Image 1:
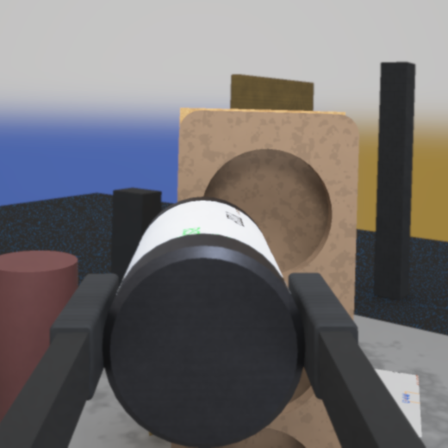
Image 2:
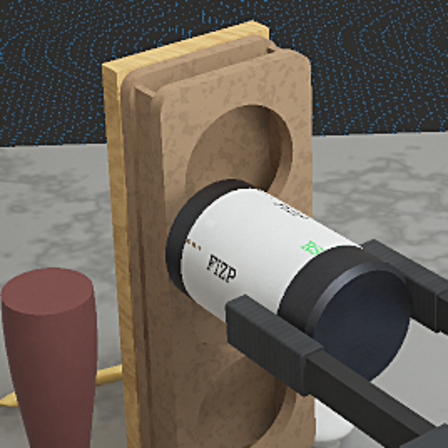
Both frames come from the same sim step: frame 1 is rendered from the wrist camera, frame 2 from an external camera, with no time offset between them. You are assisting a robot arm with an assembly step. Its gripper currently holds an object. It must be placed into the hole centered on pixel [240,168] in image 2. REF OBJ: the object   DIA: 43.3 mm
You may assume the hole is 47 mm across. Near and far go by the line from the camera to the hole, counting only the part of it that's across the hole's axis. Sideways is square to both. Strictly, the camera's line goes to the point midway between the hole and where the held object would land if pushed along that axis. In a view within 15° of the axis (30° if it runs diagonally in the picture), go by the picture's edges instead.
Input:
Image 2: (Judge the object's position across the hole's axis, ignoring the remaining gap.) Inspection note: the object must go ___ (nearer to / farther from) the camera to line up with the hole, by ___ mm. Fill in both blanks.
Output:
Farther from, 8 mm

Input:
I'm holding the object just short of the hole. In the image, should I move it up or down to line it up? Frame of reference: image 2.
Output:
up

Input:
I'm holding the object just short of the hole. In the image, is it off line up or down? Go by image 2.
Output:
down

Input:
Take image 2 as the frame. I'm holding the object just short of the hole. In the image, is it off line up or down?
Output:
down
